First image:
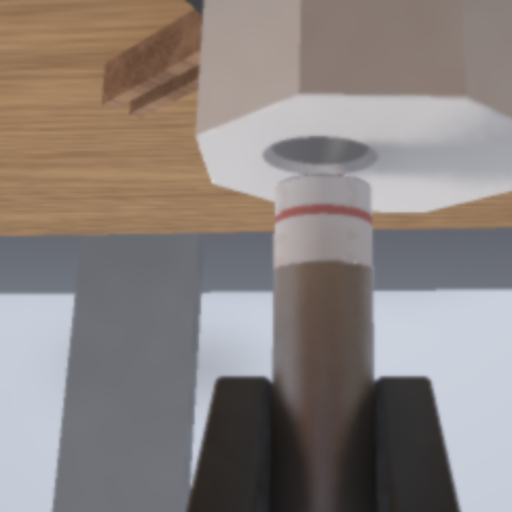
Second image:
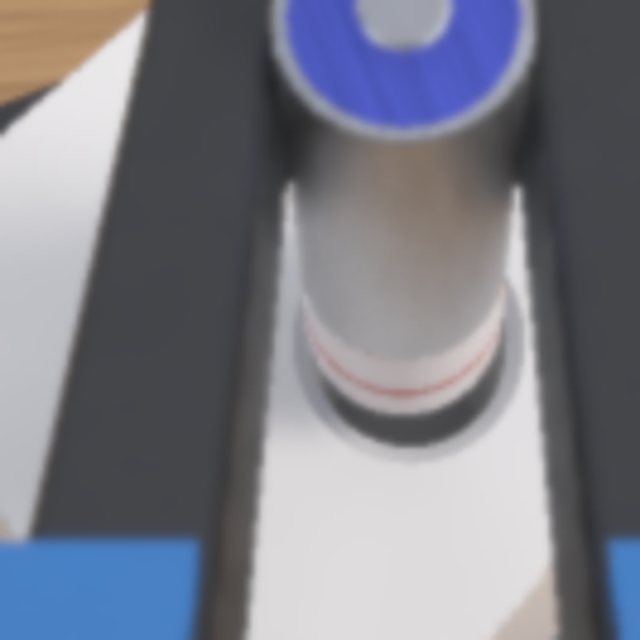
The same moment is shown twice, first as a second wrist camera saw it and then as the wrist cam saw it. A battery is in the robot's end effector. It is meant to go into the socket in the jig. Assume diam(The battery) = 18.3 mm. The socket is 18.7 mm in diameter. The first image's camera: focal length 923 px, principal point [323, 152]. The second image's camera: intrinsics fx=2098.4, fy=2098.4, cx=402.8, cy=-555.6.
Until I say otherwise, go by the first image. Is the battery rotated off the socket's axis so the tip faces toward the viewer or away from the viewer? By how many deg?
0°
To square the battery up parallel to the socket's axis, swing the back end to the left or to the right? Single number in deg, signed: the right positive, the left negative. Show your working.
Tip at [323, 187]
50 mm back along its center line: [323, 465]
If it were straight, that would be at [319, 465]
The difference has a component of 3.6 px to the right
At about 5.82 px/mm, that's 3.6 / 5.82 = 0.6 mm
Its back end leans asin(0.6 / 50) = 1° that way, so its tip points to the left
So: -1
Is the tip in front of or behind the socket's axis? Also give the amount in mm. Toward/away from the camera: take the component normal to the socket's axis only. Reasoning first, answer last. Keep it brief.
The first image: tip at [323, 187], socket at [320, 157]
The second image: tip at [403, 311], socket at [409, 337]
Let g be the gap along the axis, d the offset away from the first image's camera, and s the offset to the right in the first image
s ≈ 0.7 mm
In the first image it looks 5.8 mm out along the axis: 0.94 g + 0.34 d = 5.8
In the second image it looks 2.2 mm out along the axis: 0.29 g + 0.96 d - 0.04 s = 2.2
Solving: g = 6.0 mm, d = 0.5 mm
So: behind, 0.5 mm
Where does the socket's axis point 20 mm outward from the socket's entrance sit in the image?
[318, 259]
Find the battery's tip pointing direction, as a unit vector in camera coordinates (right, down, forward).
[0.00, -0.94, 0.34]
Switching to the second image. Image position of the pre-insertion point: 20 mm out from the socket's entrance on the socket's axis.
[412, 267]
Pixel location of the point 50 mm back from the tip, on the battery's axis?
[403, 98]
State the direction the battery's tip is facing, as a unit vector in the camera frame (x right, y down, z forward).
[0.00, 0.64, 0.77]
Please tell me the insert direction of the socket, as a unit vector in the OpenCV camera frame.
[-0.01, 0.64, 0.77]
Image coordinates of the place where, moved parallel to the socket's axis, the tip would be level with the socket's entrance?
[402, 331]
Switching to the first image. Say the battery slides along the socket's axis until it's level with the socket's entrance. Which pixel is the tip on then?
[323, 158]
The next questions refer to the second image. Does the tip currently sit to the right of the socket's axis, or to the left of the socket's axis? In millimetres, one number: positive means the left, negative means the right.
0.7
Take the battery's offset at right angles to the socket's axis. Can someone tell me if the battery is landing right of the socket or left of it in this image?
It's landing left of it.
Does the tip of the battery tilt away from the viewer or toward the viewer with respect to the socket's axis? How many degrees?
0°
